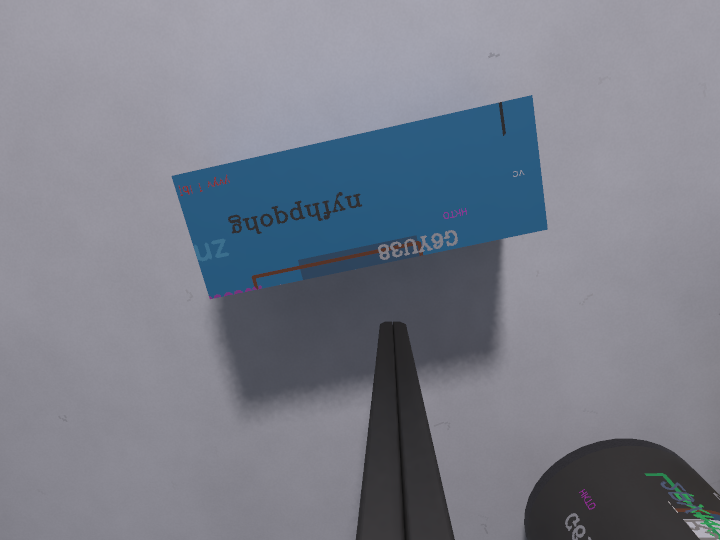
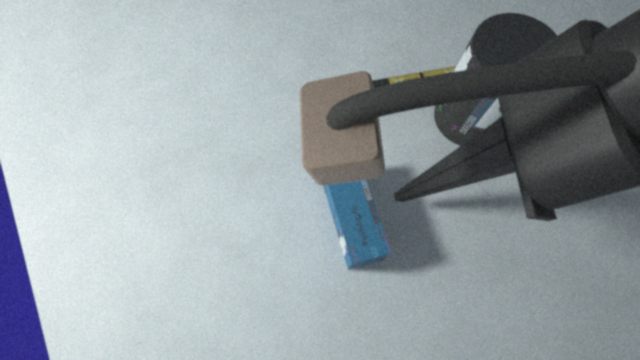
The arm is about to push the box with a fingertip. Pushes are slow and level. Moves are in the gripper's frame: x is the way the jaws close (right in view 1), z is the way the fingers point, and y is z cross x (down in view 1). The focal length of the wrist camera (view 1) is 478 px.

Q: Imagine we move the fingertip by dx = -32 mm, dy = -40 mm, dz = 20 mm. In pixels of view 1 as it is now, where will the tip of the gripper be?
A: (287, 184)

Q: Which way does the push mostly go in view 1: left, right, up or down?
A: up

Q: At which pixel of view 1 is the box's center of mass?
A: (362, 194)

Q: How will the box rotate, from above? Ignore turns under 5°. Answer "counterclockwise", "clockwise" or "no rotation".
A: clockwise

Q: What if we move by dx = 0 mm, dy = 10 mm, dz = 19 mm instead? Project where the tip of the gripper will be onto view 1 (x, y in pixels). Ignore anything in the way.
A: (388, 305)

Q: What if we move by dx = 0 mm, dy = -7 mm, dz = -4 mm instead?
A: (393, 323)

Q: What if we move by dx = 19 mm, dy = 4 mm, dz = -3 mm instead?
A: (450, 345)
